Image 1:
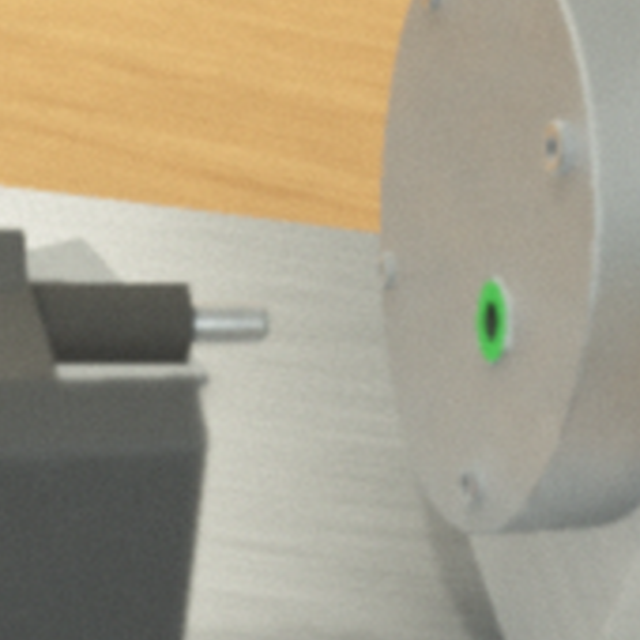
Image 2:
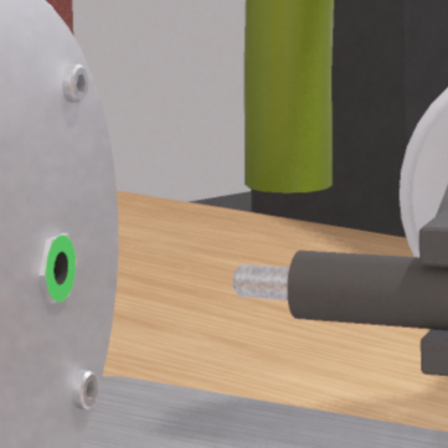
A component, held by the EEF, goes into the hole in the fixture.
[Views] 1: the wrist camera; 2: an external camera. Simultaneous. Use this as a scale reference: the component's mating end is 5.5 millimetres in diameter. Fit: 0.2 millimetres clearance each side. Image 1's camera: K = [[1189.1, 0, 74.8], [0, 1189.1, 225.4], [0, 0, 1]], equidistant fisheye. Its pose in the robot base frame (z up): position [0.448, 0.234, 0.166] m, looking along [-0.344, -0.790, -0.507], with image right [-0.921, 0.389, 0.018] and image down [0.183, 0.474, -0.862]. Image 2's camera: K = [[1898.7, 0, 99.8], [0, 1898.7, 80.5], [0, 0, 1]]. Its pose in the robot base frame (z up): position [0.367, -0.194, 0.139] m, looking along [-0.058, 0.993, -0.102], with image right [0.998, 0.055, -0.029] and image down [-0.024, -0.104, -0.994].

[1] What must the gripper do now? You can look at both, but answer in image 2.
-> It's lined up and straight, so guide it straight in.
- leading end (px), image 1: (266, 323)
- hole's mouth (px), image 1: (491, 321)
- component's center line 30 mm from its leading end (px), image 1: (48, 323)
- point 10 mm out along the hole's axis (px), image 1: (426, 321)
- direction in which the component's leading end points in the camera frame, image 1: [1.00, 0.01, 0.02]
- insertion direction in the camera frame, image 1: [1.00, 0.01, 0.02]
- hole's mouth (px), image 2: (60, 268)
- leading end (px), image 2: (236, 280)
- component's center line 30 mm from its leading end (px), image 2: (409, 292)
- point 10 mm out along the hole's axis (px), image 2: (112, 271)
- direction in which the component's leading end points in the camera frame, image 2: [-0.90, -0.02, 0.43]
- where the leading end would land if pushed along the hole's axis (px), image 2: (61, 268)
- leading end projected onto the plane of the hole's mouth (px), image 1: (491, 322)
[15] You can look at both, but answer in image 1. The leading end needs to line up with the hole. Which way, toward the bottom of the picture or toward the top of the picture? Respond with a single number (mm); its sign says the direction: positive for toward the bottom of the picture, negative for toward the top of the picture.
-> 0
